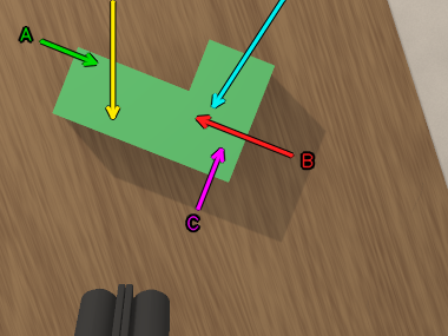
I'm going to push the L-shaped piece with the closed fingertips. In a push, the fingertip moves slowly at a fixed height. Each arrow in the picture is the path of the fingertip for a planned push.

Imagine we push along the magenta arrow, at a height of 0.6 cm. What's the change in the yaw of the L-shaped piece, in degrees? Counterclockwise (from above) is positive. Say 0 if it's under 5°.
19
